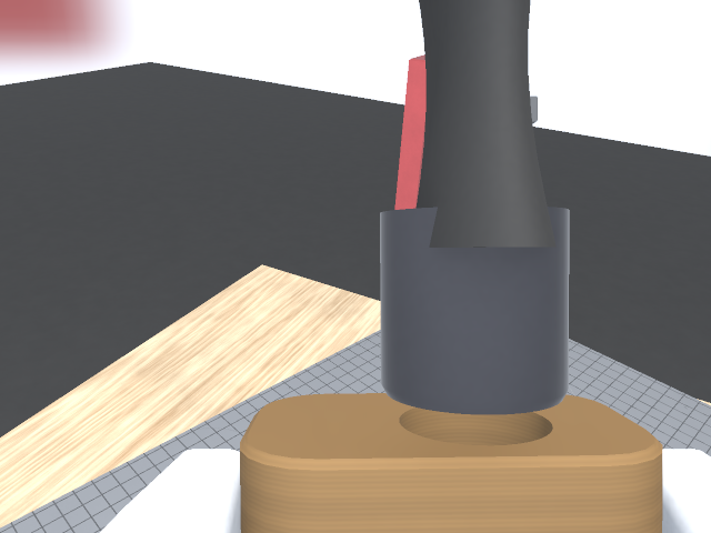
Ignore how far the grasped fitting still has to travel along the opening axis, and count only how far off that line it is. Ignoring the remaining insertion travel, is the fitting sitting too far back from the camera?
No.
